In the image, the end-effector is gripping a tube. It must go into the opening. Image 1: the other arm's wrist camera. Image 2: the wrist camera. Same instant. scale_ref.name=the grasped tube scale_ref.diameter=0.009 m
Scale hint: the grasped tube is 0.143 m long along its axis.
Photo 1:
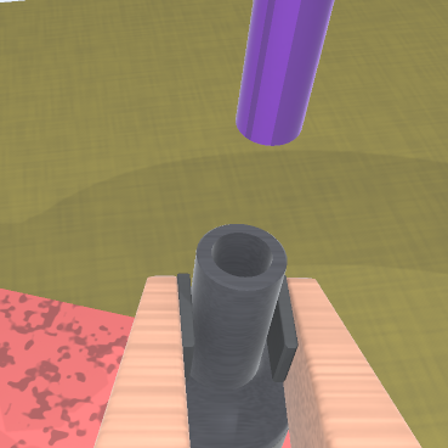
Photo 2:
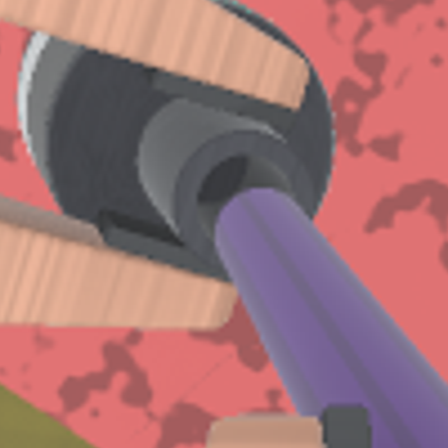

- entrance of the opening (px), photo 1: (242, 254)
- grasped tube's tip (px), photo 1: (268, 122)
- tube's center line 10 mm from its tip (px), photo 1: (281, 60)
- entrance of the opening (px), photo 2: (245, 203)
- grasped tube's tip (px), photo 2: (261, 235)
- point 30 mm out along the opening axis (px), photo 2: (294, 256)
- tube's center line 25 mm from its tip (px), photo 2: (284, 270)
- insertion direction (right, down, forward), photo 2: [-0.15, -0.29, 0.94]
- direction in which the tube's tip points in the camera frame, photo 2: [-0.07, -0.24, 0.97]
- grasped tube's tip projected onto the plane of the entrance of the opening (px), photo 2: (215, 184)
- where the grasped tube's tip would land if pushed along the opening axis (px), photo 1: (238, 270)
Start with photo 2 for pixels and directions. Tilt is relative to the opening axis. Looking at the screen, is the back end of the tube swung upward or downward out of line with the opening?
upward
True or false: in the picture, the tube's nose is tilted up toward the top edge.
False
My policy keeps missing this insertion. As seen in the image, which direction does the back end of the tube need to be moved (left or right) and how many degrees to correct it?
Right, 5 degrees
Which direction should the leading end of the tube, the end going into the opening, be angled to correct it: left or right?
left
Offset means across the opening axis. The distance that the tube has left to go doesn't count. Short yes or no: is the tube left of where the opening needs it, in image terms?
Yes
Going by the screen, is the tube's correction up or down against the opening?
The correction is down on the screen.
